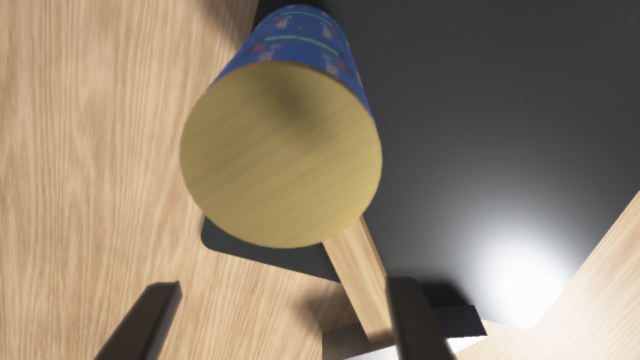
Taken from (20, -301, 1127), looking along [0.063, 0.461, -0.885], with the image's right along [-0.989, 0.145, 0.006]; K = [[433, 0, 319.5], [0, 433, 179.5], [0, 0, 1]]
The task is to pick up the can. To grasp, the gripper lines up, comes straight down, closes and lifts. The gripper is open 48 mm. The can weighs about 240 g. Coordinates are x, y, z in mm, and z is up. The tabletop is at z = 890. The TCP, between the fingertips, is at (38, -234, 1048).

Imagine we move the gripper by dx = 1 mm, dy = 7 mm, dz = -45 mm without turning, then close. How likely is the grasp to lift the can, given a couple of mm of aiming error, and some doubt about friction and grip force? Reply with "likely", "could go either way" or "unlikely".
unlikely

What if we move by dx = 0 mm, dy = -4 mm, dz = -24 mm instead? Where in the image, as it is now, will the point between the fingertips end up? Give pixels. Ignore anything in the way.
(286, 216)

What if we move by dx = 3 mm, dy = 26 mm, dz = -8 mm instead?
(291, 339)
